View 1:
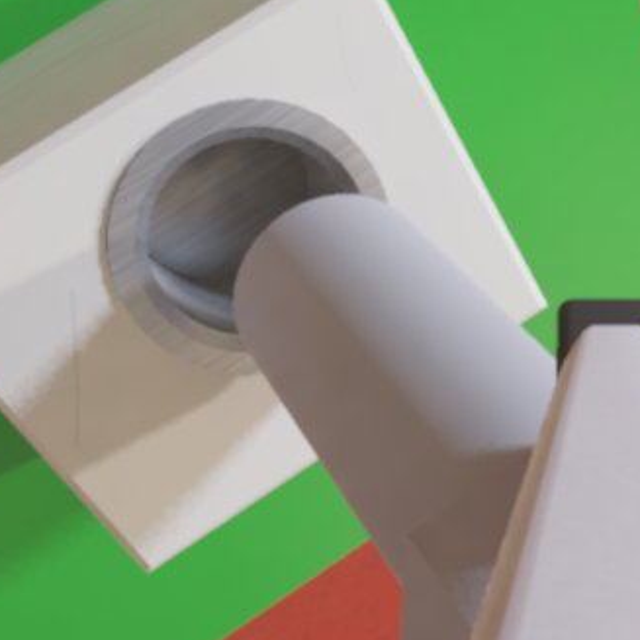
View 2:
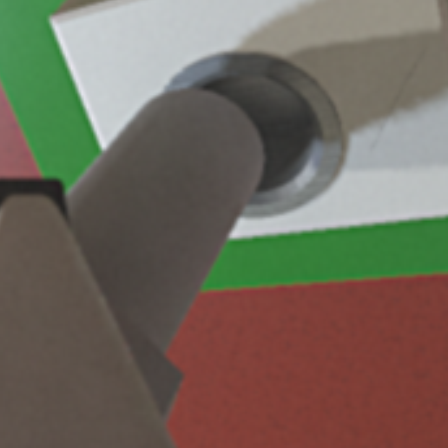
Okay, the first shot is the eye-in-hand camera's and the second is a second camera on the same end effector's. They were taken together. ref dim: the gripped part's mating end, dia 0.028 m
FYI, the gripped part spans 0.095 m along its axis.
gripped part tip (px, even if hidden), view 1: [333, 290]
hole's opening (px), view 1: [255, 243]
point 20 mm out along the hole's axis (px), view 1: [291, 291]
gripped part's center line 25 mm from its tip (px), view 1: [401, 372]
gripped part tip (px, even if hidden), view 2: [194, 151]
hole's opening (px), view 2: [241, 141]
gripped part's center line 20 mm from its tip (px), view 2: [162, 198]
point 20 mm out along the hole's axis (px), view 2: [218, 192]
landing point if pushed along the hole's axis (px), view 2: [211, 119]
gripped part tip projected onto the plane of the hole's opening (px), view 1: [308, 259]
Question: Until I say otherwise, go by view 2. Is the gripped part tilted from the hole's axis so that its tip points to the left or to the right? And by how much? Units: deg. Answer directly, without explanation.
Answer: 4° right
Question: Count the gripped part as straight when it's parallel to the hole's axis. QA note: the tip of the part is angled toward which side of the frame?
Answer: Right
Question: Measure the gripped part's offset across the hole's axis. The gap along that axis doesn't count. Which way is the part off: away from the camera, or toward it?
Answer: toward
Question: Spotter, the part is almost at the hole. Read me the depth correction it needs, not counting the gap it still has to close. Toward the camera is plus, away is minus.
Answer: -1.9 mm
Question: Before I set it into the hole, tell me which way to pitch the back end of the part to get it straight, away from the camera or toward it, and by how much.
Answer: Away from the camera by 4°
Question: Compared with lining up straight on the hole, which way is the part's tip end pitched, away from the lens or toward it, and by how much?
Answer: Away from the lens, 4°
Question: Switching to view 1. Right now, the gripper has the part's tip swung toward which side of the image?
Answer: Left
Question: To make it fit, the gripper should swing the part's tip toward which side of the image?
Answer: Right
